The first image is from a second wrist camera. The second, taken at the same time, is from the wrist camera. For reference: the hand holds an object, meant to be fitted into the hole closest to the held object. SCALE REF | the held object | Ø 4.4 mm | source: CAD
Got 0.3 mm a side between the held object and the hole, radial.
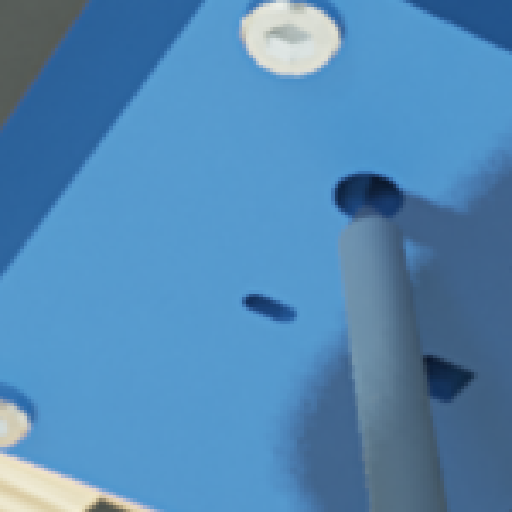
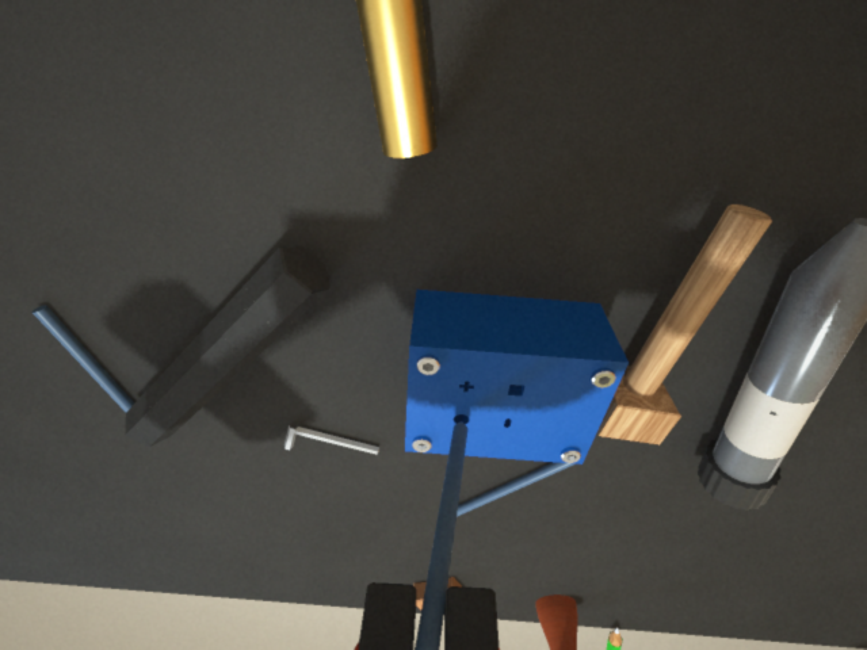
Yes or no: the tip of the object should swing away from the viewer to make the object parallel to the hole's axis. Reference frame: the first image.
No
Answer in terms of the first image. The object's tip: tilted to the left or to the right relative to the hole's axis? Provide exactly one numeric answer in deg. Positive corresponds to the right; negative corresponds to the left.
-11
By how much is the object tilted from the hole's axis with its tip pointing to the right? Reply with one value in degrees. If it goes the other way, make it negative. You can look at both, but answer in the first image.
-11
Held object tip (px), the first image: [366, 211]
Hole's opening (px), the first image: [368, 197]
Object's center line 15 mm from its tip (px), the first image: [391, 388]
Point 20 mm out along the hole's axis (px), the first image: [339, 448]
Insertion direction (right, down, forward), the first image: [0.04, -0.60, 0.80]
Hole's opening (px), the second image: [461, 419]
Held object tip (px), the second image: [461, 422]
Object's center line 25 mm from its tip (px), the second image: [451, 487]
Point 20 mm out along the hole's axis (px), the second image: [462, 477]
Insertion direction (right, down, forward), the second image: [0.04, -0.60, 0.80]
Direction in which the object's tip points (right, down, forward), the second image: [0.16, -0.46, 0.87]
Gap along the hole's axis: 1.2 mm
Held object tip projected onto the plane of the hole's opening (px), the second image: [461, 419]
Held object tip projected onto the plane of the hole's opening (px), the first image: [367, 197]
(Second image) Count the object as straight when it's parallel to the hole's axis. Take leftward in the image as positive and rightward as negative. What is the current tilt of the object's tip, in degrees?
-6°
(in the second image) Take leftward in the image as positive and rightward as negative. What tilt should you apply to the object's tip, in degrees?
6°
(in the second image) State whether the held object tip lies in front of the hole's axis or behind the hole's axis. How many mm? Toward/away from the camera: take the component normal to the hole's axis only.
0.0 mm
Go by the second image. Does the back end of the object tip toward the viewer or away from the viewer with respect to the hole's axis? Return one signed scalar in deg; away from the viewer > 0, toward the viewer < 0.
-9
